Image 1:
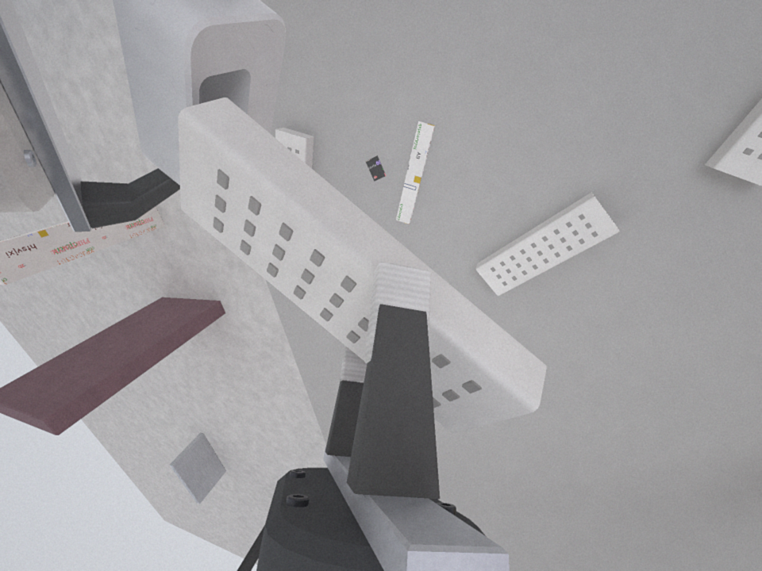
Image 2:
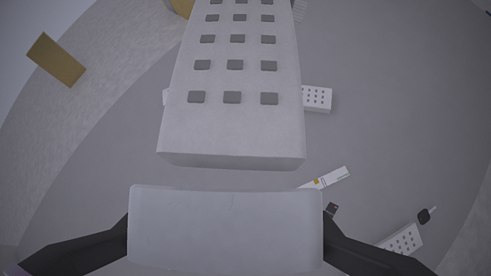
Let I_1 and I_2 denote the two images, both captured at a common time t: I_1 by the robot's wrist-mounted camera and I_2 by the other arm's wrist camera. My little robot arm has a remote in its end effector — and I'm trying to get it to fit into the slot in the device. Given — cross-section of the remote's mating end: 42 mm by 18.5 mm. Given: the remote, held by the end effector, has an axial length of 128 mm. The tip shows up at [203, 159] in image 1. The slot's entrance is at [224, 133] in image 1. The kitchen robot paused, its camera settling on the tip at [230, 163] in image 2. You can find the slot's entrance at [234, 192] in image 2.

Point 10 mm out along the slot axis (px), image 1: [245, 150]
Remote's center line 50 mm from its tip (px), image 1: [318, 254]
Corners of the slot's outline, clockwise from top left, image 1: [198, 78], [251, 67], [241, 170], [201, 190]
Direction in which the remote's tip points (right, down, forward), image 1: [-0.77, -0.64, -0.02]
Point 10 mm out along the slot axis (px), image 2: [235, 165]
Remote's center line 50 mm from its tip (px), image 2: [240, 39]
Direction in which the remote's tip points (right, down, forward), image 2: [-0.04, 0.94, -0.34]
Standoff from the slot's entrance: 7.2 mm
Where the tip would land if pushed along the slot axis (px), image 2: [230, 187]
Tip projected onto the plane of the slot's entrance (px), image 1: [186, 146]
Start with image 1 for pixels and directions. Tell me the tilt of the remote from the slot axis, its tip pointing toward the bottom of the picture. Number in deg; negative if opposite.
-1
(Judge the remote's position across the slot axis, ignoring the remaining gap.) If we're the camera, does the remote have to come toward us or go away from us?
away from us
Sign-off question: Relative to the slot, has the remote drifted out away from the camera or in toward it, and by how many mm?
In toward the camera, 11.1 mm
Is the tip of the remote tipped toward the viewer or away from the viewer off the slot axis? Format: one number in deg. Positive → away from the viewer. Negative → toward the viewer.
-2
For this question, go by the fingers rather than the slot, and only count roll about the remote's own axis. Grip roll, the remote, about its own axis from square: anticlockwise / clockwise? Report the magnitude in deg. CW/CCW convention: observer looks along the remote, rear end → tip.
Clockwise, 17 degrees
